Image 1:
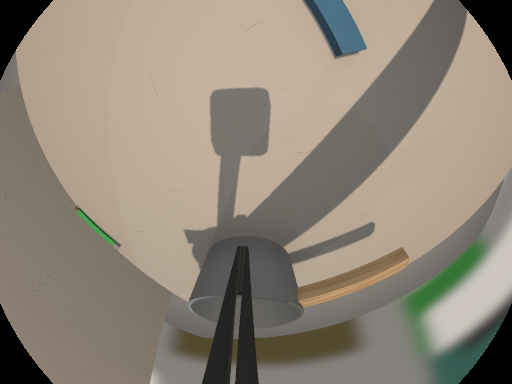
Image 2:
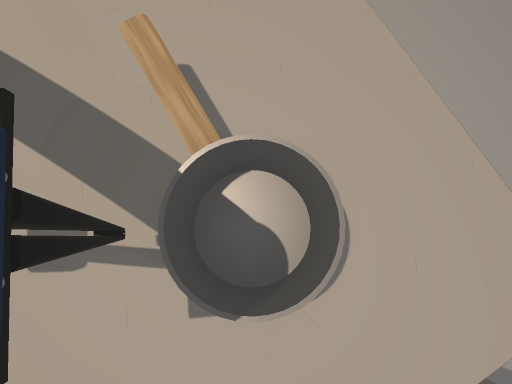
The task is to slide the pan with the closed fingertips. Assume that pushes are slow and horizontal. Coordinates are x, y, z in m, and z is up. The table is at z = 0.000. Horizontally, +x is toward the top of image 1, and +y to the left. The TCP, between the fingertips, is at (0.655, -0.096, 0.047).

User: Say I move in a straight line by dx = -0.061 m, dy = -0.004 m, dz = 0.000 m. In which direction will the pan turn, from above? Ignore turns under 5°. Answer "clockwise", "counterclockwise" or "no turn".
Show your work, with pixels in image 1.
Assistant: The push goes from (243, 248) to (250, 287).
In image 1, it goes mostly down.
The center of mass is at (252, 282). Projected to the push's height, it's at (252, 297).
The push's line passes through the center of mass.
Pushing down, through the center of mass, slides it with almost no turn.
Answer: no turn

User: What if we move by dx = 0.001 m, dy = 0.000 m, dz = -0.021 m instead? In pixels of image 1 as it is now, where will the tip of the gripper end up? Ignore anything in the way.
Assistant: (245, 226)

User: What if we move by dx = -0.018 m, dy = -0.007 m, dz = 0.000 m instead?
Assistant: (253, 263)
